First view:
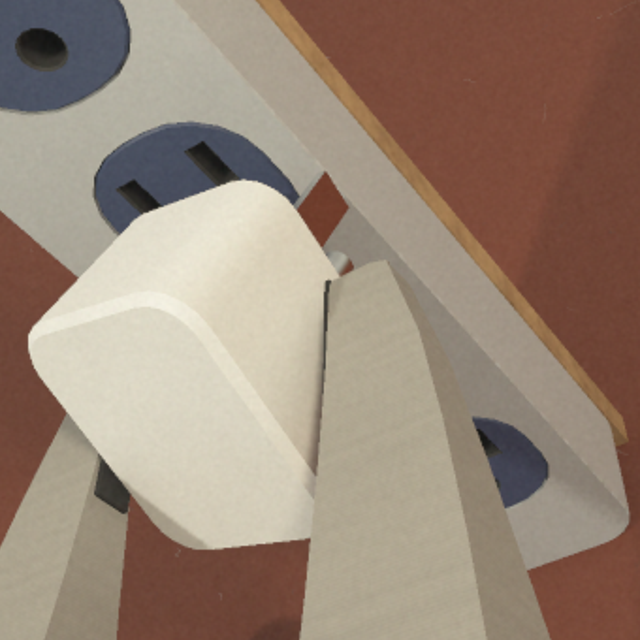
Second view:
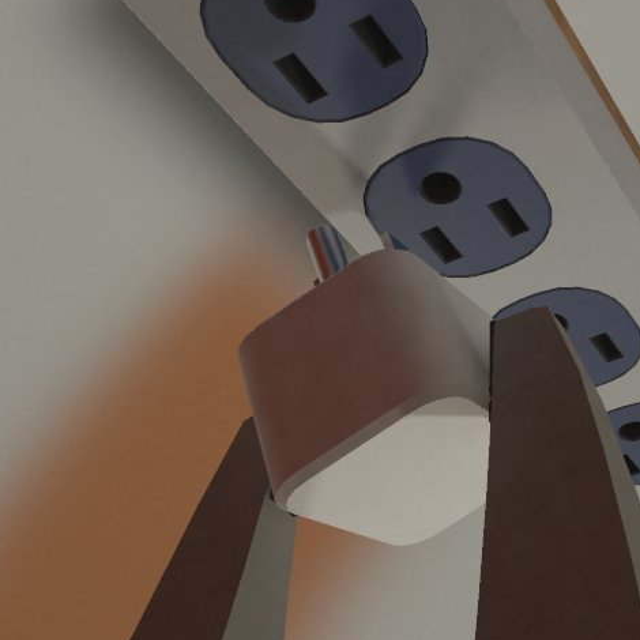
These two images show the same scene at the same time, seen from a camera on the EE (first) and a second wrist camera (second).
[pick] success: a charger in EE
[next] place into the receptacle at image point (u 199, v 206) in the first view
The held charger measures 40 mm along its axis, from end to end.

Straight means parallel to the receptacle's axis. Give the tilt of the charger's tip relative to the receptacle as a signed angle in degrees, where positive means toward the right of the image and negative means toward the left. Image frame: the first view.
+22°
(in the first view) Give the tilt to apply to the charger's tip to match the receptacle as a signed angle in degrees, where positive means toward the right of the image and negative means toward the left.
-22°
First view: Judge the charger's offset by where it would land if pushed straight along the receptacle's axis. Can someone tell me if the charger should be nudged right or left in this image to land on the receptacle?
It should be nudged left.
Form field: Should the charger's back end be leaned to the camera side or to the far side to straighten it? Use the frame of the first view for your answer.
The back end should be leaned 2° to the far side.
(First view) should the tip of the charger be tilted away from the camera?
no
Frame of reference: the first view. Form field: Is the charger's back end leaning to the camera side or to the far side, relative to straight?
The back end leans 2° to the camera side.
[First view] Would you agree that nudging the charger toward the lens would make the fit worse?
Yes
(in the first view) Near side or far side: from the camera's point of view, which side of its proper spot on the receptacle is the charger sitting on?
Near side
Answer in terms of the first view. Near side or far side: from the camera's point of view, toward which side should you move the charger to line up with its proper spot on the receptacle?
Far side
